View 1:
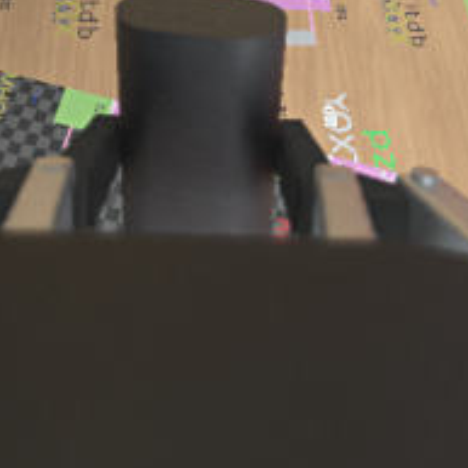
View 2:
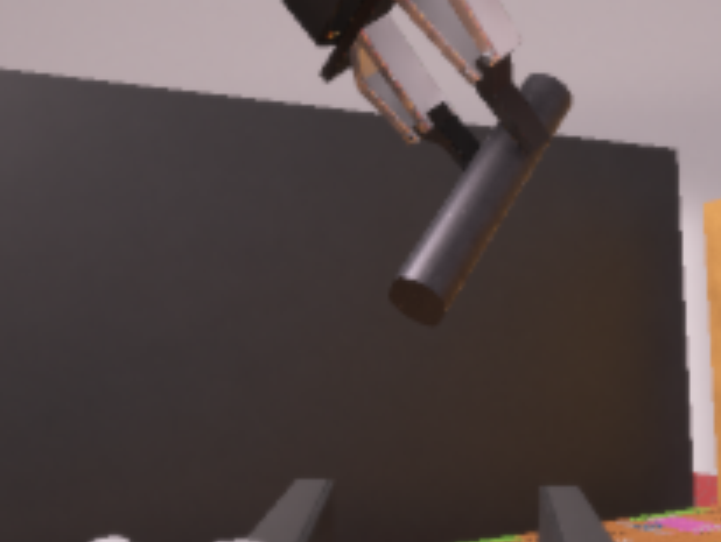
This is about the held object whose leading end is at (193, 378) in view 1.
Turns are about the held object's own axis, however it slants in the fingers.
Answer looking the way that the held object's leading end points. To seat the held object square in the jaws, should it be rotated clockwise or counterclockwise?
Counterclockwise

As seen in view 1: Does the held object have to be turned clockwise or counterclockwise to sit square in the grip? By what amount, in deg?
14° counterclockwise

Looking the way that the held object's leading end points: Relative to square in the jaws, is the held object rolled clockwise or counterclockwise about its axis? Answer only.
Clockwise
